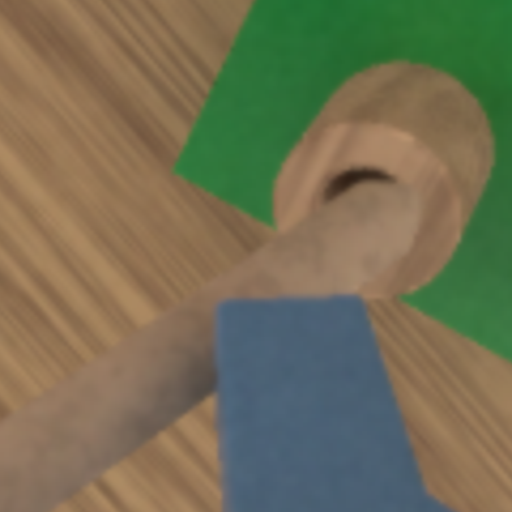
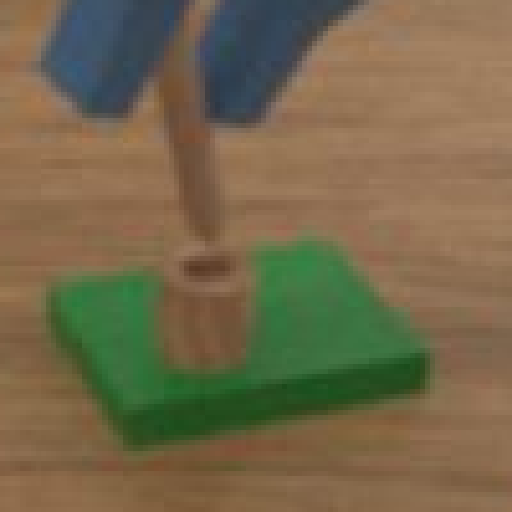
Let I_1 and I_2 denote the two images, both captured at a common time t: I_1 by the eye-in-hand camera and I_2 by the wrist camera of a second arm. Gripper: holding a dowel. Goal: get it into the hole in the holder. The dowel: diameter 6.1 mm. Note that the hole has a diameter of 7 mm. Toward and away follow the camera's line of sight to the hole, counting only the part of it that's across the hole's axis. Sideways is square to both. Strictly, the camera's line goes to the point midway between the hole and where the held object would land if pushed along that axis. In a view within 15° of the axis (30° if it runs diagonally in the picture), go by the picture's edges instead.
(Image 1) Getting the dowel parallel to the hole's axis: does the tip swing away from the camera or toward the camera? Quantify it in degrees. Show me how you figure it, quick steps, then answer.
Tip at [408, 200]
30 mm back along its center line: [133, 391]
If it were straight, that would be at [297, 398]
The difference has a component of 95.6 px away from the camera
At about 13.68 px/mm, that's 95.6 / 13.68 = 7.0 mm
Its back end leans asin(7.0 / 30) = 13° that way, so its tip points toward the camera
Answer: Away, 13°

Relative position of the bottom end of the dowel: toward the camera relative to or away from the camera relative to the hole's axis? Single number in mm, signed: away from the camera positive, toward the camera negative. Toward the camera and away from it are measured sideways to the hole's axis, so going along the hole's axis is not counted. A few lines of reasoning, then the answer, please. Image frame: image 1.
Image 1: tip at [408, 200], hole at [363, 215]
Image 2: tip at [211, 236], hole at [206, 265]
Let g be the gap along the axis, d the offset away from image 1's camera, and s the offset to the right in image 1
s ≈ 2.3 mm
In image 1 it looks -2.5 mm out along the axis: 0.45 g + 0.89 d - 0.02 s = -2.5
In image 2 it looks 4.1 mm out along the axis: 0.88 g - 0.43 d + 0.19 s = 4.1
Solving: g = 2.3 mm, d = -3.9 mm
Answer: -3.9
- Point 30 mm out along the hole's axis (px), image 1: [248, 408]
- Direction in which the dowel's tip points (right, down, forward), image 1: [0.67, -0.48, 0.56]
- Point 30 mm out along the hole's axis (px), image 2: [216, 64]
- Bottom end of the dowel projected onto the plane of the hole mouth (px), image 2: [211, 251]
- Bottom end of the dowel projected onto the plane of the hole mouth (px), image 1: [414, 188]
